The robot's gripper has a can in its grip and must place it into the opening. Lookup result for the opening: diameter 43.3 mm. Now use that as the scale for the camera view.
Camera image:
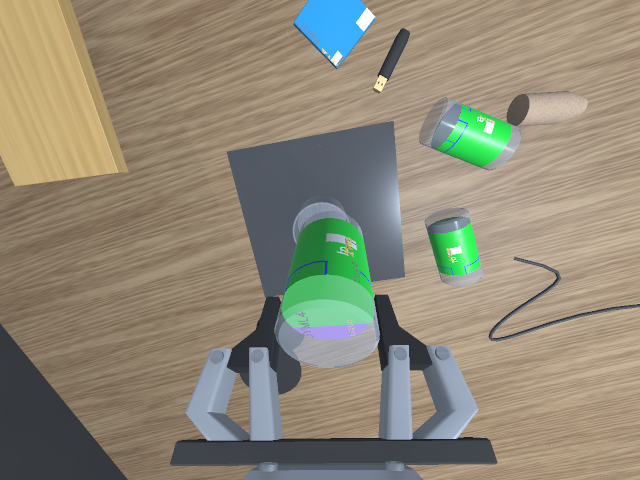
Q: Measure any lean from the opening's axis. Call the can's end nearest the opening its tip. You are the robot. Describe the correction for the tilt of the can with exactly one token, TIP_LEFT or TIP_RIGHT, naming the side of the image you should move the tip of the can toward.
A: TIP_LEFT
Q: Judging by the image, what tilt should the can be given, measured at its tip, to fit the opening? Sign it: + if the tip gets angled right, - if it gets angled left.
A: -3°
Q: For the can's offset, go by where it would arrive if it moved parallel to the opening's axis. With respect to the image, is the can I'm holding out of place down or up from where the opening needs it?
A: up
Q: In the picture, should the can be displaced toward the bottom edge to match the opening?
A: Yes
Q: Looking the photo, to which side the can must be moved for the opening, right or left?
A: Left
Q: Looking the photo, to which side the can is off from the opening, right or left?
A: Right
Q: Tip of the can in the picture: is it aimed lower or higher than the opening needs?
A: higher
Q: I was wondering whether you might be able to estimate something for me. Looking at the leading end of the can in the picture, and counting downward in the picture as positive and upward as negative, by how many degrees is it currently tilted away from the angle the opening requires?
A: -15°
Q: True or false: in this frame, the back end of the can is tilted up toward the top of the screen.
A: False
